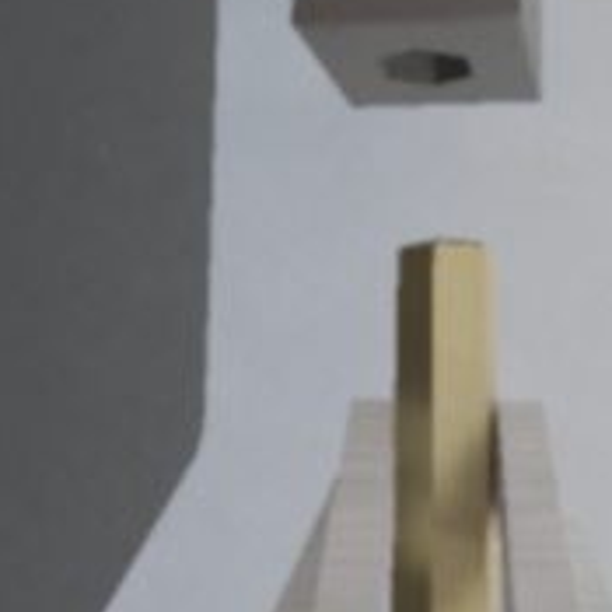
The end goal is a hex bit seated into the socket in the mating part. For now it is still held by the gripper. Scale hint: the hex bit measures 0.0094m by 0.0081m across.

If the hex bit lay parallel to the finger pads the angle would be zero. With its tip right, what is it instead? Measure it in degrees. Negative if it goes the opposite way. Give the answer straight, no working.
0
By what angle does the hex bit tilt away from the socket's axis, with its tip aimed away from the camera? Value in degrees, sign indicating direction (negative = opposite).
0
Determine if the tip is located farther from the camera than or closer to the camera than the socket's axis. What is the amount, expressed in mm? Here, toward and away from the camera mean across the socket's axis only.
1.2 mm farther
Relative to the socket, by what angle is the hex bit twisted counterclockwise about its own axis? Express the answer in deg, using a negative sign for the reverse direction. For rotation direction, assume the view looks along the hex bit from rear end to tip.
+4
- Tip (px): (446, 247)
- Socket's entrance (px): (425, 68)
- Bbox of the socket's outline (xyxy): [377, 49, 473, 85]
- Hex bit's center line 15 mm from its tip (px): (446, 420)
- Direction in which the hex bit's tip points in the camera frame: [0.01, -0.94, 0.34]
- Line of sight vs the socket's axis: 69°
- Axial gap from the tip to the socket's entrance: 16.9 mm
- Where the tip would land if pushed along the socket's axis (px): (451, 73)
